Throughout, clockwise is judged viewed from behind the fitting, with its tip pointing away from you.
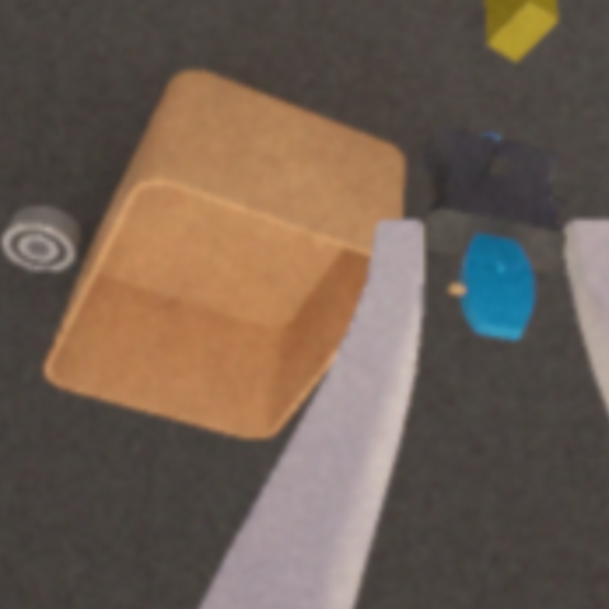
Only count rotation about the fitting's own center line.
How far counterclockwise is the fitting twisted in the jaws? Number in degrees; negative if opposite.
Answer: -16
